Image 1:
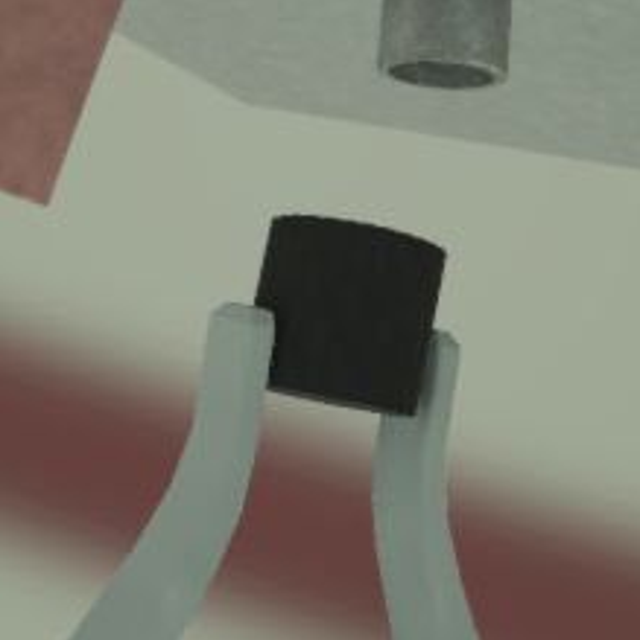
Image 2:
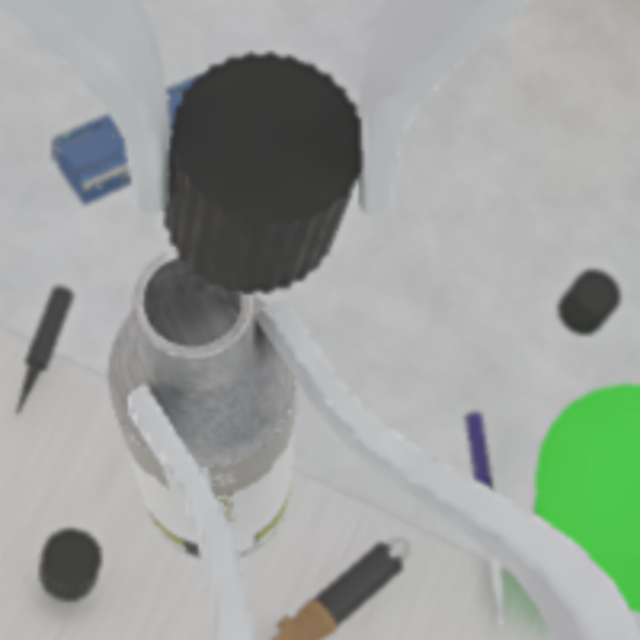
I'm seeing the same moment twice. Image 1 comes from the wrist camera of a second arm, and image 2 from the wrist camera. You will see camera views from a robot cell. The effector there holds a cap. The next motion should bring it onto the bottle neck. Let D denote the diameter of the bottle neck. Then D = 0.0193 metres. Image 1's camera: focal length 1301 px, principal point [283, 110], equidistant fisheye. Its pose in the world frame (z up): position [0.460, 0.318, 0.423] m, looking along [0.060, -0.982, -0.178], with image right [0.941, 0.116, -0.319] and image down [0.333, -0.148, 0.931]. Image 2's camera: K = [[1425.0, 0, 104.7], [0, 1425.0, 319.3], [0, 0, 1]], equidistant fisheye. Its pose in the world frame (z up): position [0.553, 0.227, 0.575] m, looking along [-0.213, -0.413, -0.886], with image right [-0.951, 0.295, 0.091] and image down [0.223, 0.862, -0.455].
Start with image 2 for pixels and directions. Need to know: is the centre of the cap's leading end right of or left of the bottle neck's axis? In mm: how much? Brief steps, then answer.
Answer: Leading end at [250, 213], bottle neck at [192, 300]
Gap along the axis ≈ 25.2 mm
Pushed straight on, it lands at [252, 281]
Its miss has a component of 61.4 px right
Scale that way ≈ 6.27 px/mm
Offset = 61.4 / 6.27 = 9.8 mm
So: Right, 9.8 mm

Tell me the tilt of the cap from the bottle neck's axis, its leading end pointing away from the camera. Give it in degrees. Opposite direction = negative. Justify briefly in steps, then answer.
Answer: Leading end at [250, 213]
20 mm back along its center line: [266, 148]
If it were straight, that would be at [248, 147]
The difference has a component of 1.7 px towards the camera
At about 6.75 px/mm, that's 1.7 / 6.75 = 0.3 mm
Its rear end leans asin(0.3 / 20) = 1° that way, so its leading end points away from the camera
So: 1

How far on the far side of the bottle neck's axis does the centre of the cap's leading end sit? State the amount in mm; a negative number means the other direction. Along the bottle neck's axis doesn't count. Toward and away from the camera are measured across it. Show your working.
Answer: Image 2: leading end at [250, 213], bottle neck at [192, 300]
Image 1: leading end at [359, 237], bottle neck at [441, 75]
Let g be the gap along the axis, d the offset away from image 2's camera, and s the offset to the right in image 2
s ≈ 9.8 mm
In image 2 it looks 11.3 mm out along the axis: 0.38 g + 0.92 d - 0.05 s = 11.3
In image 1 it looks 23.9 mm out along the axis: 0.97 g + 0.21 d - 0.11 s = 23.9
Solving: g = 25.2 mm, d = 2.4 mm
So: 2.4

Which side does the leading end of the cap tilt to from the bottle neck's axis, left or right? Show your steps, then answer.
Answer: Leading end at [250, 213]
20 mm back along its center line: [266, 148]
If it were straight, that would be at [248, 147]
The difference has a component of 18.1 px right
At about 7.64 px/mm, that's 18.1 / 7.64 = 2.4 mm
Its rear end leans asin(2.4 / 20) = 7° that way, so its leading end points left
So: Left

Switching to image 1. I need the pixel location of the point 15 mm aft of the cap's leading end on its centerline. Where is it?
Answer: [338, 340]

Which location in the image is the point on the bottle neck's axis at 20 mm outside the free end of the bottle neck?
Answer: [430, 209]

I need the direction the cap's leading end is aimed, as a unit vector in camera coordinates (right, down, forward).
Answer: [0.20, -0.95, 0.25]

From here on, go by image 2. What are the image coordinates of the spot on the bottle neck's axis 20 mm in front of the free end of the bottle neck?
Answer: [185, 249]

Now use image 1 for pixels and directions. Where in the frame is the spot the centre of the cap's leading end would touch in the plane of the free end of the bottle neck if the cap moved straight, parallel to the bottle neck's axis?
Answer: [374, 66]
